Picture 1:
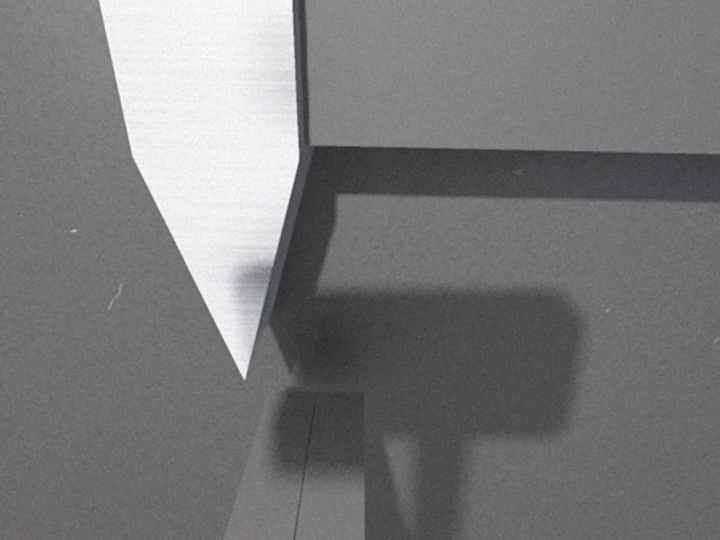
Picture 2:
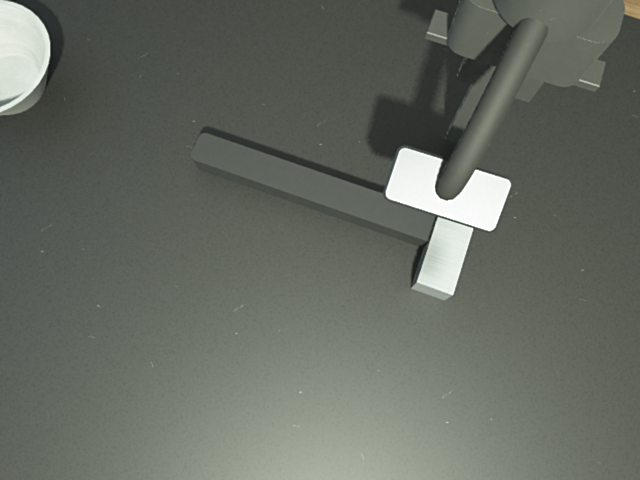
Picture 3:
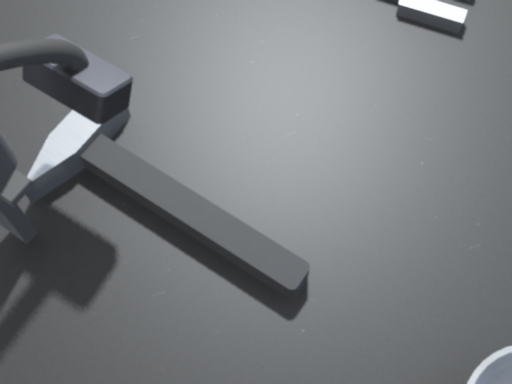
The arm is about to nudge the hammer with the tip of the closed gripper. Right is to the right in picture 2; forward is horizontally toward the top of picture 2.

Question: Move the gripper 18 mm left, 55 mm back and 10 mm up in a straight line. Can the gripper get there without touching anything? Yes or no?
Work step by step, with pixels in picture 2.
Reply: Path of the gripper's tip: (461, 139) to (445, 205)
Height above the table: 9 mm to 19 mm
After 16 mm, a finger hits the hammer at (470, 167).
Answer: No
